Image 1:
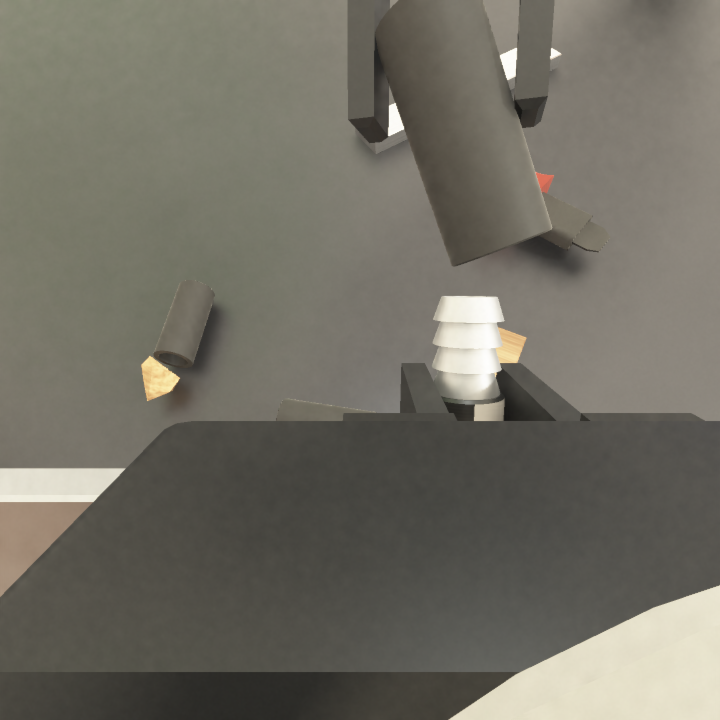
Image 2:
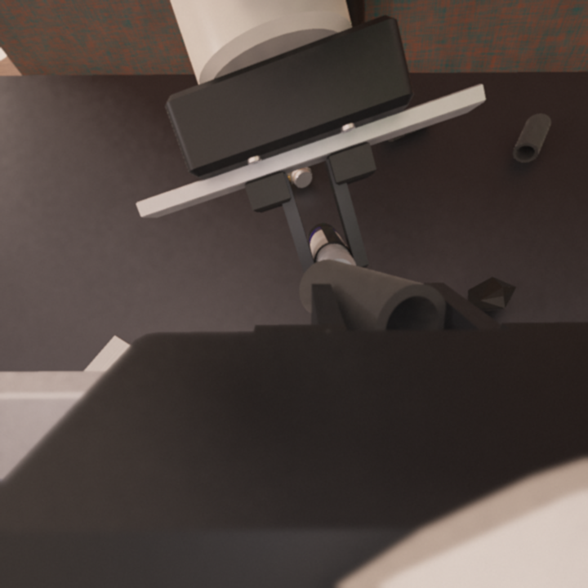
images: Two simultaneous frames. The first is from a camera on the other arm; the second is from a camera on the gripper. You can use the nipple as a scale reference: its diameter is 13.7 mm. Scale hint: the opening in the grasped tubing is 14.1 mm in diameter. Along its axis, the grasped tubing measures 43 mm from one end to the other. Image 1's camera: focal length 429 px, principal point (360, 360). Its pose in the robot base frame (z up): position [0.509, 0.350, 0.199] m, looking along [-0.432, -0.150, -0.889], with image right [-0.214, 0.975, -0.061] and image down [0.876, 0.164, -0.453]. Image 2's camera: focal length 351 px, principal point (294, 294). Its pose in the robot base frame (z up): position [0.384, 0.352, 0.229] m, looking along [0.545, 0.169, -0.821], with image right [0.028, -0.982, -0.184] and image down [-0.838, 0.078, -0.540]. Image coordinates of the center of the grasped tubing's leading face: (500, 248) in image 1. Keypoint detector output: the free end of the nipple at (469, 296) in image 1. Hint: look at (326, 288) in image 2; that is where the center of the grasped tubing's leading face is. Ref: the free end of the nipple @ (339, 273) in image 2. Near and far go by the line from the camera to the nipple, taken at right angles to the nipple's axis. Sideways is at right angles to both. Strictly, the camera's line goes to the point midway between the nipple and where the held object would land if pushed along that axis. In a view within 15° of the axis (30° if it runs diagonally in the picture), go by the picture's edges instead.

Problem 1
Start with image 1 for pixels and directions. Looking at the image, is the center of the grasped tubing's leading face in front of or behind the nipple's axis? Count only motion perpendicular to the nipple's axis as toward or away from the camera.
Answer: behind
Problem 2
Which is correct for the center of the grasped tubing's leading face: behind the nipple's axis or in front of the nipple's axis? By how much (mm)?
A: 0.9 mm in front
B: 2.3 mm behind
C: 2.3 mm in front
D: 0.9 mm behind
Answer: B
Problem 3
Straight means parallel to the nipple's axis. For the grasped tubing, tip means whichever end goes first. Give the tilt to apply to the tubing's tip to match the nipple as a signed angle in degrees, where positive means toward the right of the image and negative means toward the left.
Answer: -20.6°
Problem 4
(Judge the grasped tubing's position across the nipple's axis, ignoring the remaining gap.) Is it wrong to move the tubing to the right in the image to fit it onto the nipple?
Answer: Yes
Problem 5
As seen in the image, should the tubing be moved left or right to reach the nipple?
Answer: Left
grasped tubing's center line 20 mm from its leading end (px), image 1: (466, 146)
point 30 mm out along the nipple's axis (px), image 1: (476, 131)
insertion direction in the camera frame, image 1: [0.00, 0.98, 0.17]
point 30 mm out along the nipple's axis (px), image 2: (352, 303)
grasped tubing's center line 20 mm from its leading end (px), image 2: (357, 302)
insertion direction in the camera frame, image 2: [0.00, -0.33, 0.95]
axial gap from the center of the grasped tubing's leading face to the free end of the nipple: 9.2 mm
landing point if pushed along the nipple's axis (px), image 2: (323, 280)
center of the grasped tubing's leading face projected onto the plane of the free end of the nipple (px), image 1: (497, 296)
